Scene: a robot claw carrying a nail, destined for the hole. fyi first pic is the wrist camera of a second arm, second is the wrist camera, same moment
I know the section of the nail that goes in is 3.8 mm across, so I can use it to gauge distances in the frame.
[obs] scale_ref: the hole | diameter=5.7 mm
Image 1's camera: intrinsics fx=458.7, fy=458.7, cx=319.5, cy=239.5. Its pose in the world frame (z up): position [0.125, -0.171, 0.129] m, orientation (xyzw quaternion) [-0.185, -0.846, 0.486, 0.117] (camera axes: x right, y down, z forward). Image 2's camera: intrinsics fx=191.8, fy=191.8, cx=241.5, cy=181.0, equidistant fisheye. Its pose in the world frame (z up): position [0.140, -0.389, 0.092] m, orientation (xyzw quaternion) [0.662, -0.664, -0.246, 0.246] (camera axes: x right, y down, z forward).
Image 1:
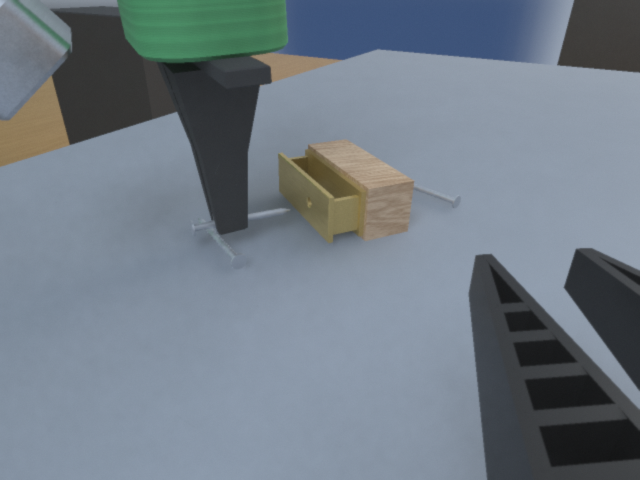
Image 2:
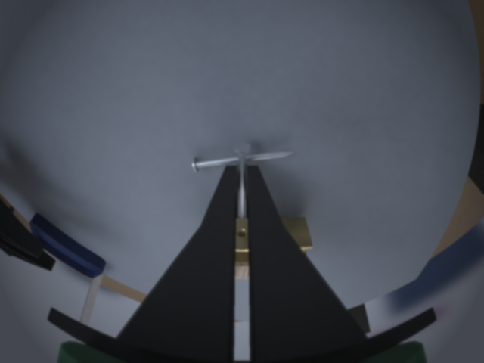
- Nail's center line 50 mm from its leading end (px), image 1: [202, 226]
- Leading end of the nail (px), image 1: [290, 209]

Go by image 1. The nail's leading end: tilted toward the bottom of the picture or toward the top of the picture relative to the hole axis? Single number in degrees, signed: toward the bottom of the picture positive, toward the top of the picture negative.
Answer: 0

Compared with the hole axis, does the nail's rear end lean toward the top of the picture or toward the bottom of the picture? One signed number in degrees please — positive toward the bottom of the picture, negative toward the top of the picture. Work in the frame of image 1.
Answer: 0
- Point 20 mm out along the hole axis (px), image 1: [276, 208]
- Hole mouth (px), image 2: [242, 233]
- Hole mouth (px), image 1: [308, 202]

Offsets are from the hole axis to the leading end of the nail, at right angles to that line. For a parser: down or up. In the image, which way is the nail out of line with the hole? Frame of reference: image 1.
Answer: down

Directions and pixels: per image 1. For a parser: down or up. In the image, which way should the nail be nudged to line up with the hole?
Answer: up
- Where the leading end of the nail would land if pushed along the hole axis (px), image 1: [308, 206]
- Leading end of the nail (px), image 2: [241, 220]
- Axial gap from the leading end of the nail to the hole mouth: 11 mm
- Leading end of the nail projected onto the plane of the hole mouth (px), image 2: [241, 229]
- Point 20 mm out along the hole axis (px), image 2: [242, 215]
